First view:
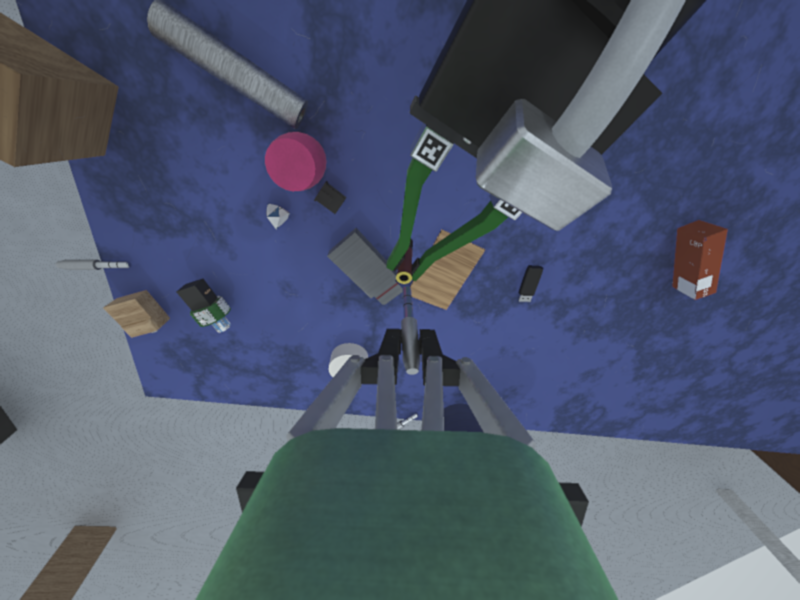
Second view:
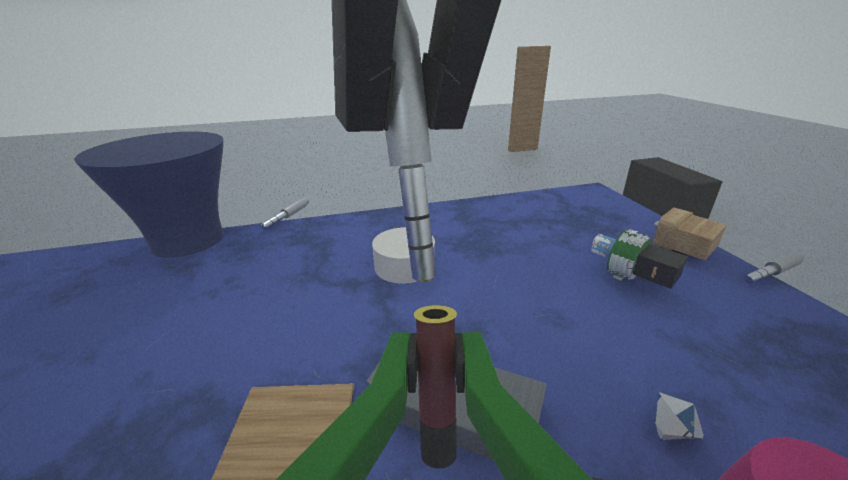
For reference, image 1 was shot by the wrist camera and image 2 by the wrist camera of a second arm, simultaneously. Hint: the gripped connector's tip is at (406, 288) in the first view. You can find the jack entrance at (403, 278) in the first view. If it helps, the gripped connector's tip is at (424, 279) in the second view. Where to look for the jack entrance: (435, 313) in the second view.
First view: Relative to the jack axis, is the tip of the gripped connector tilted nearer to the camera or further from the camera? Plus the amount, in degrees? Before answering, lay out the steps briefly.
Tip at (406, 288)
50 mm back along its center line: (410, 348)
If it were straight, that would be at (402, 348)
The difference has a component of 0.3 px nearer to the camera
At about 0.95 px/mm, that's 0.3 / 0.95 = 0.3 mm
Its back end leans asin(0.3 / 50) = 0° that way
Answer: 0°

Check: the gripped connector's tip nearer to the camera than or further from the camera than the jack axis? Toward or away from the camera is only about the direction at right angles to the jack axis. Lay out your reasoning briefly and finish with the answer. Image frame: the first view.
The first view: tip at (406, 288), jack at (403, 278)
The second view: tip at (424, 279), jack at (435, 313)
Let g be the gap along the axis, d the offset away from the first view's camera, and s the offset to the right in the first view
s ≈ 2.4 mm
In the first view it looks 7.3 mm out along the axis: 0.68 g + 0.73 d - 0.01 s = 7.3
In the second view it looks 9.0 mm out along the axis: 0.92 g + 0.36 d - 0.17 s = 9.0
Solving: g = 9.9 mm, d = 0.8 mm
Answer: further

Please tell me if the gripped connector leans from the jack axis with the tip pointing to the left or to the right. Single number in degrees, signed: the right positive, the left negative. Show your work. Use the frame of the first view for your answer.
Tip at (406, 288)
50 mm back along its center line: (410, 348)
If it were straight, that would be at (402, 348)
The difference has a component of 8.0 px to the right
At about 1.7 px/mm, that's 8.0 / 1.7 = 4.7 mm
Its back end leans asin(4.7 / 50) = 5° that way, so its tip points to the left
Answer: -5
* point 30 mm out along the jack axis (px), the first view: (401, 309)
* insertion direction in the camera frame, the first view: [0.06, -0.73, 0.68]
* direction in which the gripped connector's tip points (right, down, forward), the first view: [-0.03, -0.73, 0.68]
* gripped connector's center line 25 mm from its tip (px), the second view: (413, 184)
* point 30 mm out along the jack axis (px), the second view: (432, 202)
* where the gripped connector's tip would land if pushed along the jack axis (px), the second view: (425, 314)
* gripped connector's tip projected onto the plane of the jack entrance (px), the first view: (407, 279)

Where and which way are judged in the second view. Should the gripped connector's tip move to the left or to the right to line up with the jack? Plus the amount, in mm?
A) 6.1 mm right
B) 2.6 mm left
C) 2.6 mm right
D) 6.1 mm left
C

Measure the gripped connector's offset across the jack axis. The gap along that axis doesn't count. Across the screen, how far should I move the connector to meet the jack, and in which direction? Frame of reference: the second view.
2.6 mm to the right
